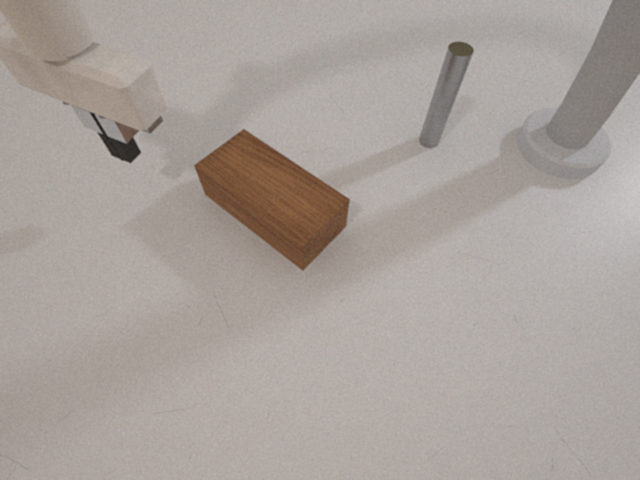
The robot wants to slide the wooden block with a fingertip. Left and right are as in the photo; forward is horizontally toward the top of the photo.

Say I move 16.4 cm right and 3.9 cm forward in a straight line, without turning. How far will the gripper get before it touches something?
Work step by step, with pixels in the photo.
Path of the gripper's tip: (127, 155) to (315, 126)
Height above the table: 5.4 cm to 5.4 cm
Nothing is in the way.
Answer: All the way
